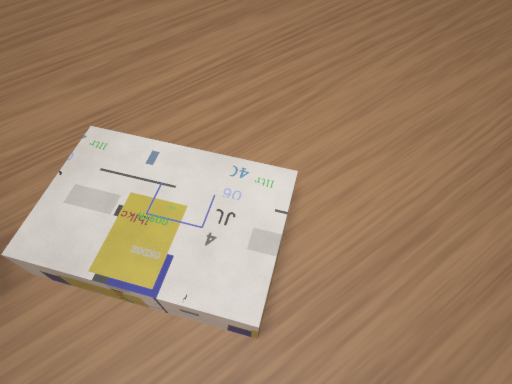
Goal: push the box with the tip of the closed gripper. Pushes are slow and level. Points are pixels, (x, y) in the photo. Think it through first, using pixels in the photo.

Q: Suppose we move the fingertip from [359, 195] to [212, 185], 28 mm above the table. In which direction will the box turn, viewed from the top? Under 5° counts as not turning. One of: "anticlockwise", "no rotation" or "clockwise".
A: Center of mass: [166, 222]
Looking along the push, its line passes 28 mm right of the center of mass.
Pushing on the right turns it counterclockwise.
Answer: anticlockwise
